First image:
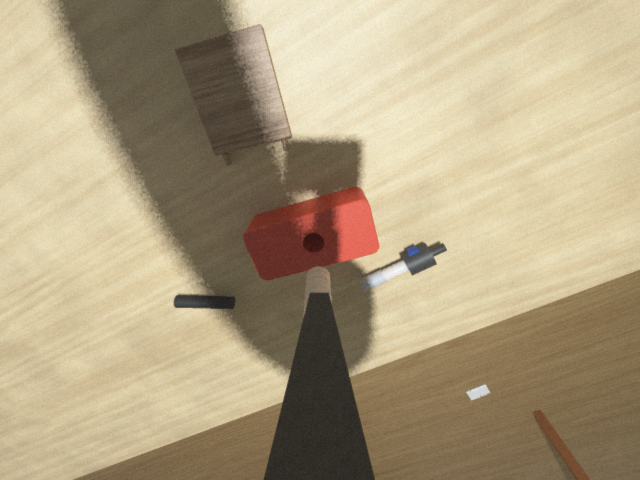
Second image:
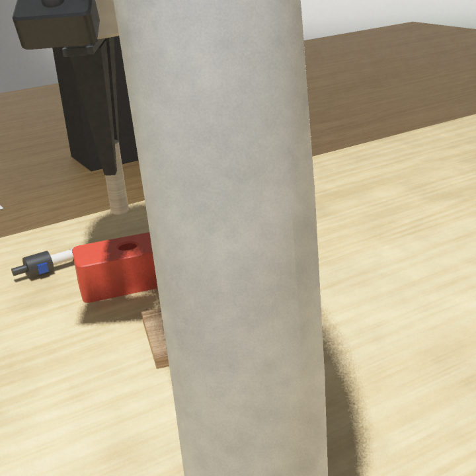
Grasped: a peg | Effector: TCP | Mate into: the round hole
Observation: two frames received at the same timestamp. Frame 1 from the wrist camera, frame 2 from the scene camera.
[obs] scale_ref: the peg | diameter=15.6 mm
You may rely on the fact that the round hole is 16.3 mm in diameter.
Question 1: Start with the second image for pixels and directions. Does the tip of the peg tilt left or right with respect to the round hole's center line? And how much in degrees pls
0°

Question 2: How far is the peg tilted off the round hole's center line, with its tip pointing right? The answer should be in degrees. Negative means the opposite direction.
0

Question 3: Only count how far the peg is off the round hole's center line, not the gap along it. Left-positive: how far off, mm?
2.0 mm

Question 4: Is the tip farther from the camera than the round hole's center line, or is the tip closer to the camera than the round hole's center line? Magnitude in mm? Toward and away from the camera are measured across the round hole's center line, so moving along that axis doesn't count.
farther, 10.0 mm

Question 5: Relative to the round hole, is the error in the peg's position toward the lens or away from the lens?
Away from the lens
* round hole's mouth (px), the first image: [313, 243]
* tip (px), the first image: [318, 276]
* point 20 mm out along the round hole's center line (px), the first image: [312, 257]
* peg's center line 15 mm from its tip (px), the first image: [318, 289]
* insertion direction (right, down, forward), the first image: [0.00, -0.42, 0.91]
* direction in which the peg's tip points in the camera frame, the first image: [0.00, -0.39, 0.92]
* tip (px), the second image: [120, 210]
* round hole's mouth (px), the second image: [127, 245]
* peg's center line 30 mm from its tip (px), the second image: [114, 178]
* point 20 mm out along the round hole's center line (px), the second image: [124, 224]
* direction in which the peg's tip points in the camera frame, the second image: [0.07, 0.89, 0.44]
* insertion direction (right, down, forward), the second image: [0.07, 0.91, 0.41]
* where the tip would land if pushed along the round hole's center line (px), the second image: [124, 241]
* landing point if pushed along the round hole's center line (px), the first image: [318, 255]

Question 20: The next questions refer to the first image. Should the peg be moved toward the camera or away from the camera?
toward the camera

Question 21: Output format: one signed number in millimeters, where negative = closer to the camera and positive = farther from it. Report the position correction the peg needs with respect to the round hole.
-9.4
